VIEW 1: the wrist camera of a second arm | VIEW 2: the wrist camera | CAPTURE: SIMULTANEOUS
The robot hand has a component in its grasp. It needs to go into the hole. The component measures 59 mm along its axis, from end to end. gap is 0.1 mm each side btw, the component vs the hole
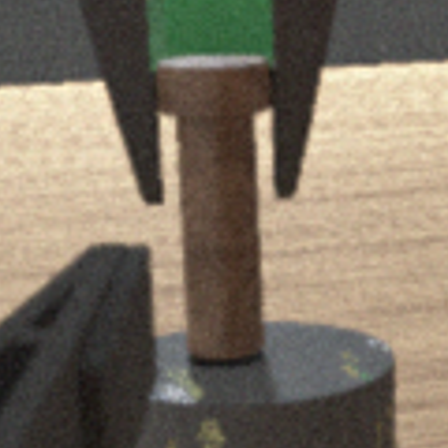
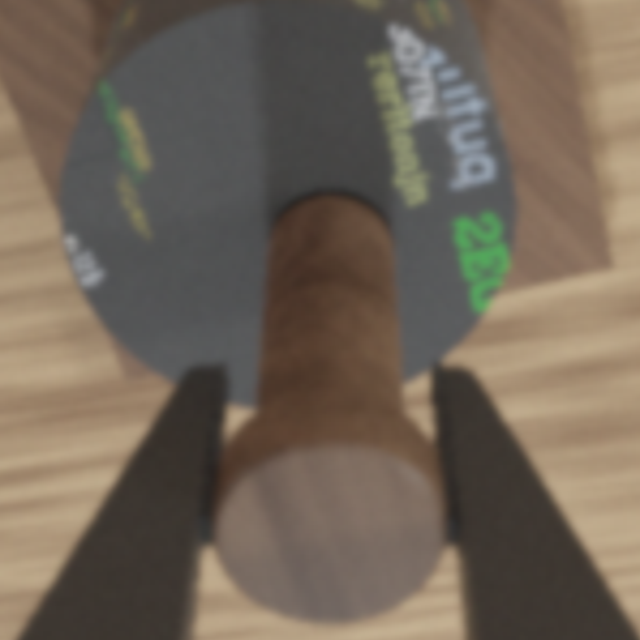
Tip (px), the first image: [226, 347]
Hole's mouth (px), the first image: [226, 356]
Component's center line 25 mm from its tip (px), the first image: [220, 229]
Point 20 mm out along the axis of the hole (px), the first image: [221, 263]
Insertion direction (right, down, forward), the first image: [0.02, 0.97, 0.24]
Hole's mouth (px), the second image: [330, 246]
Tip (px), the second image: [330, 253]
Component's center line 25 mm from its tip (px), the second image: [330, 353]
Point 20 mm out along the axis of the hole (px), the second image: [330, 323]
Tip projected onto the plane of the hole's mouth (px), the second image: [330, 246]
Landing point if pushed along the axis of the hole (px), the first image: [226, 356]
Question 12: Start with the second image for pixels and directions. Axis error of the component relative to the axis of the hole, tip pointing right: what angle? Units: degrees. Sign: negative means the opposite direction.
0.1
